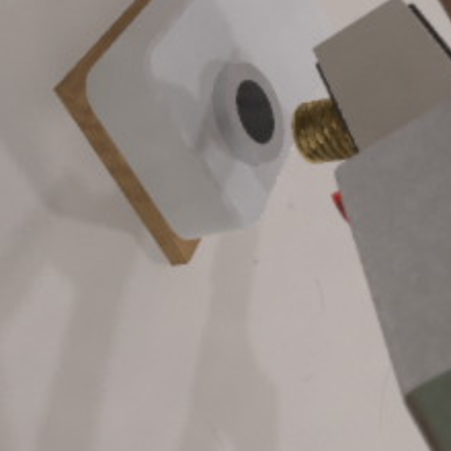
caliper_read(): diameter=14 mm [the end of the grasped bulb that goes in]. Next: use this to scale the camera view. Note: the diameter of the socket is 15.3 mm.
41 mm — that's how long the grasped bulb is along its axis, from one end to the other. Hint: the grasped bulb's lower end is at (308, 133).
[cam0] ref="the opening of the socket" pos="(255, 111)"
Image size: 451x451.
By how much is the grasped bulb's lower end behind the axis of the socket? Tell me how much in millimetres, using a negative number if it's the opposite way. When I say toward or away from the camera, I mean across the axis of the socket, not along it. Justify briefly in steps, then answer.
Leading end at (308, 133), socket at (255, 111)
Gap along the axis ≈ 11.2 mm
Pushed straight in, it lands at (266, 144)
Its miss has a component of 0.7 px away from the viewer
Scale that way ≈ 2.25 px/mm
Offset = 0.7 / 2.25 = 0.3 mm
=> 0.3
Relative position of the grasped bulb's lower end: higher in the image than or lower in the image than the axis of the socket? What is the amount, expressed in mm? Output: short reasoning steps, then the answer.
Leading end at (308, 133), socket at (255, 111)
Gap along the axis ≈ 11.2 mm
Pushed straight in, it lands at (266, 144)
Its miss has a component of 34.3 px toward the bottom of the picture
Scale that way ≈ 4.42 px/mm
Offset = 34.3 / 4.42 = 7.8 mm
=> lower, 7.8 mm
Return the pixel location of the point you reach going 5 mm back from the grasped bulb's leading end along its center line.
(327, 130)
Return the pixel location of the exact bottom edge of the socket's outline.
(265, 143)
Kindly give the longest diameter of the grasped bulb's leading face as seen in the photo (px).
61 px
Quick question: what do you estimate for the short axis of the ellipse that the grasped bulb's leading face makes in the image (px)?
33 px
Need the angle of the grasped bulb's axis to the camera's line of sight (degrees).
57°
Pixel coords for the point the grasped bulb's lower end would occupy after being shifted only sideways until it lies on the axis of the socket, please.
(296, 99)
